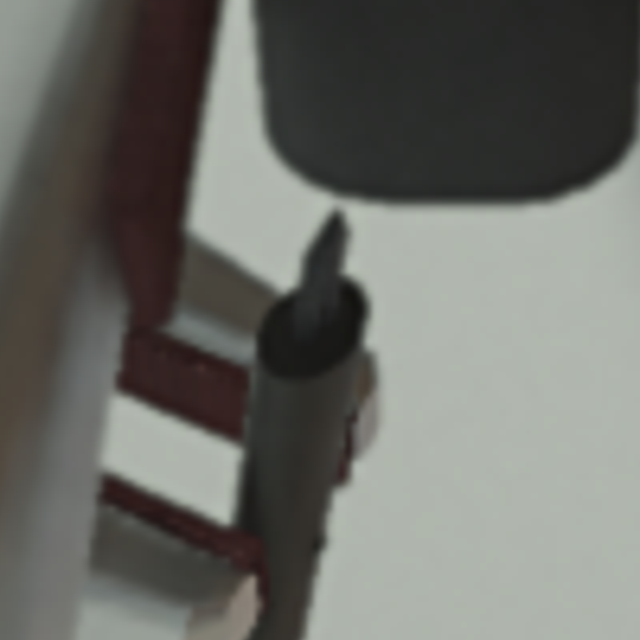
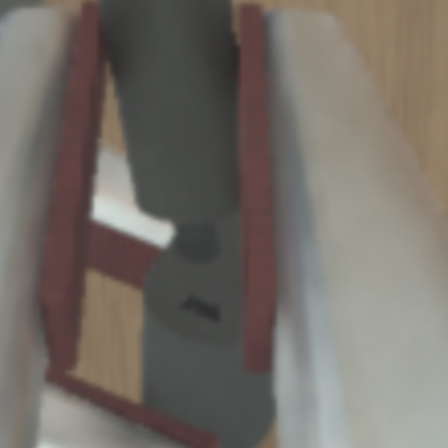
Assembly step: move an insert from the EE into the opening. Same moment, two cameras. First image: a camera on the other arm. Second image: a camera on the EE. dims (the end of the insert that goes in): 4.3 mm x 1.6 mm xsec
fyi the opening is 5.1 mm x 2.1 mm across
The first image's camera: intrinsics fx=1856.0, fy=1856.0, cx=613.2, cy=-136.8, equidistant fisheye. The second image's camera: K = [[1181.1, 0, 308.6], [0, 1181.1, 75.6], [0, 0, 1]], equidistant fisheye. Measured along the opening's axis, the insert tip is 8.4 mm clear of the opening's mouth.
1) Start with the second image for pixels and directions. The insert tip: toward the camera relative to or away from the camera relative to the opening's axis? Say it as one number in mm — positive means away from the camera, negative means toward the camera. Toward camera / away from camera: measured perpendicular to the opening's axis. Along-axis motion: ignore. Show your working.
The second image: leading end at [200, 260], opening at [202, 307]
The first image: leading end at [334, 215], opening at [349, 115]
Let g be the gap along the axis, d the offset away from the second image's camera, and s the offset to the right in the second image
s ≈ -0.5 mm
In the second image it looks 4.8 mm out along the axis: 0.68 g + 0.73 d = 4.8
In the first image it looks -1.4 mm across the axis (right is positive): 0.89 d + 0.47 s = -1.4
Solving: g = 8.5 mm, d = -1.3 mm
Answer: -1.3
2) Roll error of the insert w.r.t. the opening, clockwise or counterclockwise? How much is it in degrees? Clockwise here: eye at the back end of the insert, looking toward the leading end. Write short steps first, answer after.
Across its leading end, its midline runs from [191, 260] to [208, 260]
Matched to the opening, that would run from [192, 257] to [208, 262]
So it's rolled about 24° counterclockwise
Answer: Counterclockwise, 24°
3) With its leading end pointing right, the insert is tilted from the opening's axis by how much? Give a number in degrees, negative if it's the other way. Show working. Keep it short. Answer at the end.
Leading end at [200, 260]
30 mm back along its center line: [171, 46]
If it were straight, that would be at [216, 15]
The difference has a component of 42.5 px left
At about 11.65 px/mm, that's 42.5 / 11.65 = 3.6 mm
Its back end leans asin(3.6 / 30) = 7° that way, so its leading end points right
Answer: 7
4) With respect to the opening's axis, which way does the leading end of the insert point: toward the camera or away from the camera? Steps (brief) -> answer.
If it were straight, the insert would be seen about 45° from end-on
It's seen about 37° from end-on
Its back end leans 45 - 37 = 8° toward the camera, so its leading end points away from the camera
Answer: Away
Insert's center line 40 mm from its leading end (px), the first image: [269, 587]
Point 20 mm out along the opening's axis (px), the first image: [365, 336]
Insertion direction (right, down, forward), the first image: [0.05, -0.82, -0.57]
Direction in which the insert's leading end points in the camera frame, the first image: [0.22, -0.83, -0.50]
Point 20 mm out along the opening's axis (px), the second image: [211, 167]
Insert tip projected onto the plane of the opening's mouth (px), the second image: [196, 315]
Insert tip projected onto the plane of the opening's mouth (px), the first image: [326, 115]
